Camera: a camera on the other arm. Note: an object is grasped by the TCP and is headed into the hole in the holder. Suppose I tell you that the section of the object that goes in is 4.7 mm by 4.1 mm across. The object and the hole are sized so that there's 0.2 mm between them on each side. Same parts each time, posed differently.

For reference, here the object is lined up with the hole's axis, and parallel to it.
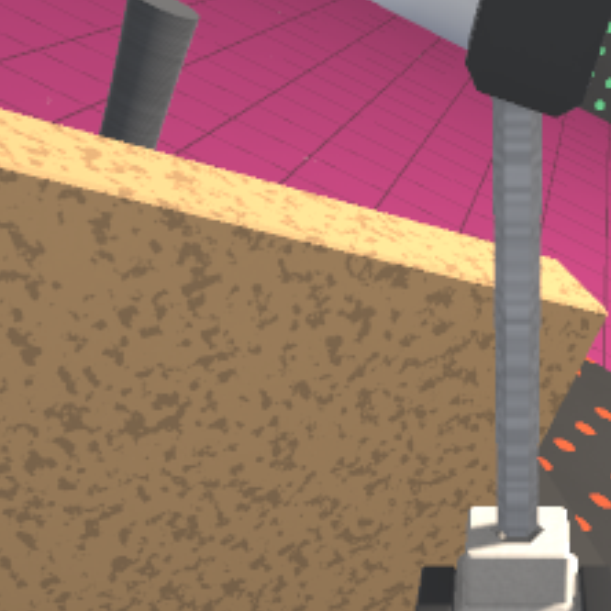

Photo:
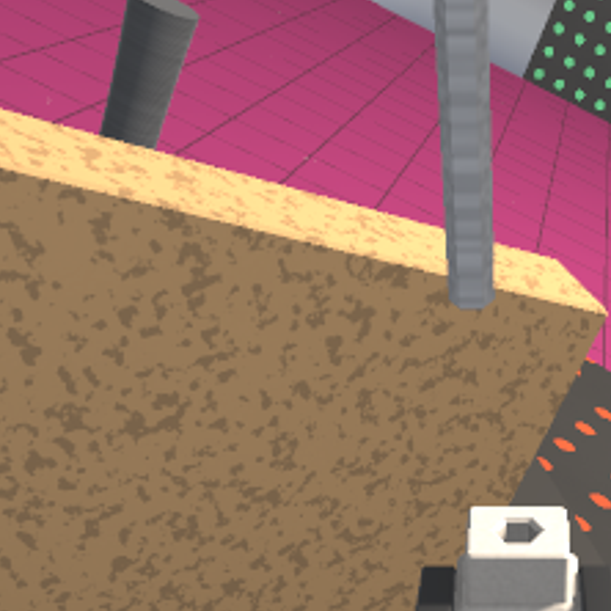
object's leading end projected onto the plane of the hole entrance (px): (477, 532)

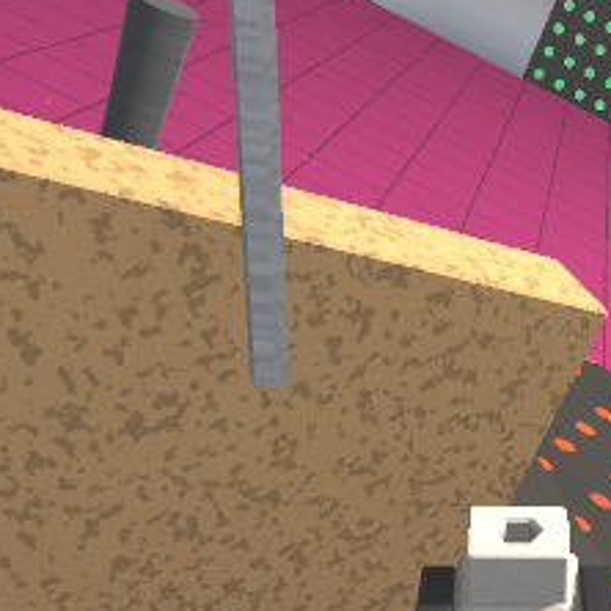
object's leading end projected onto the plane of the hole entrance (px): (281, 471)

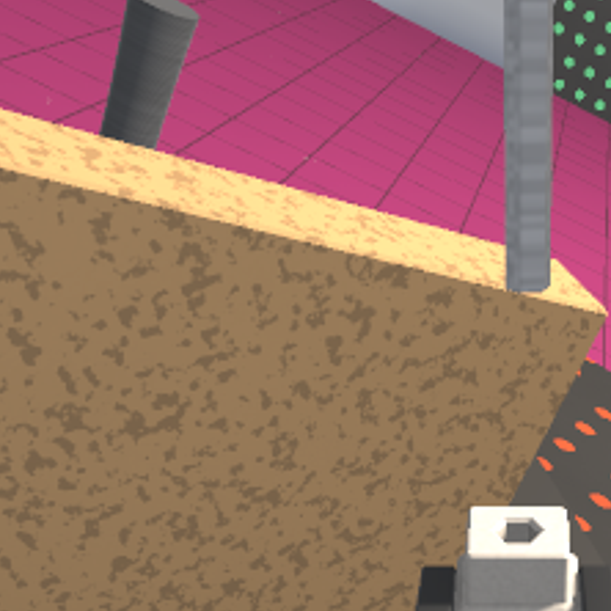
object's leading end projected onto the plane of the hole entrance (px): (526, 533)

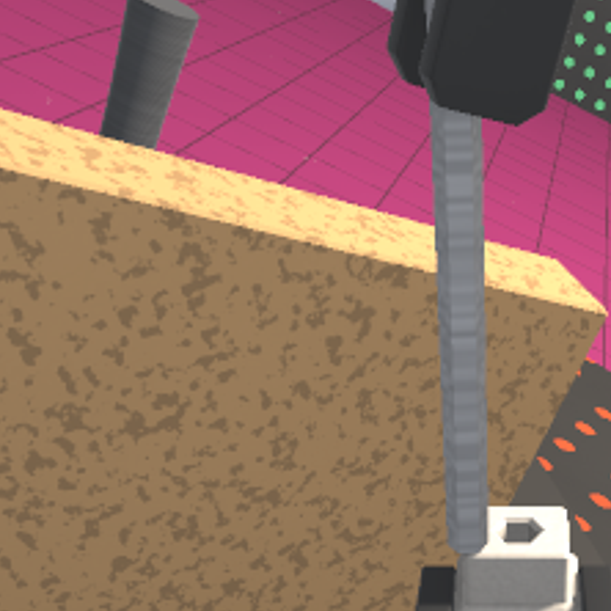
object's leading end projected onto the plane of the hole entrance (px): (468, 546)

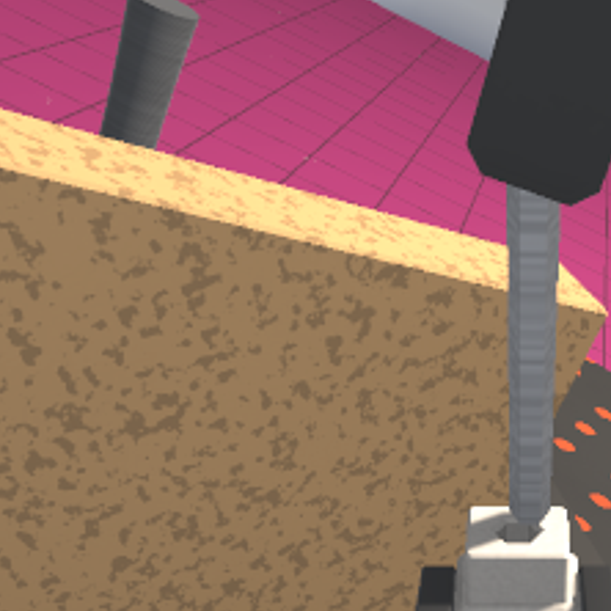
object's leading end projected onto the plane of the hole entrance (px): (529, 517)
